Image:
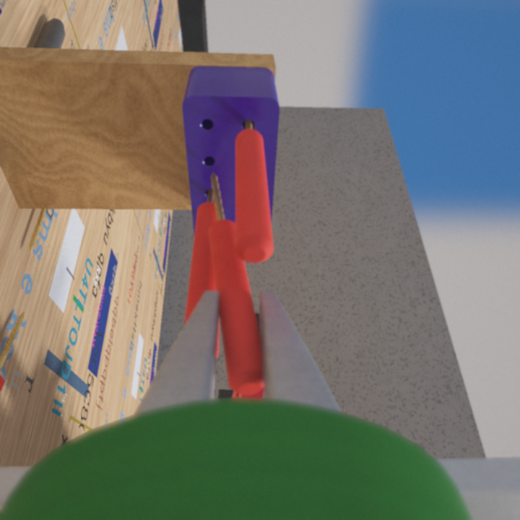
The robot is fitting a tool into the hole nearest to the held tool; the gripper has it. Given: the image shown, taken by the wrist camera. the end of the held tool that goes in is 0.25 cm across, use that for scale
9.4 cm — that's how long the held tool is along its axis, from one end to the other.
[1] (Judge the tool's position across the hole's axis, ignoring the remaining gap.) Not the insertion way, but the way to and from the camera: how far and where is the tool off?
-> 3.0 mm too far from the camera
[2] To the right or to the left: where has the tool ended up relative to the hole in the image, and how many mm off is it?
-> To the right, 1.8 mm
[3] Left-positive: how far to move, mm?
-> 1.8 mm
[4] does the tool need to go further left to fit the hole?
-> yes
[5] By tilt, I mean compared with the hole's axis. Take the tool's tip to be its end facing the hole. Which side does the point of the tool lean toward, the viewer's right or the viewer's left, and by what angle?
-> The viewer's left, 7°
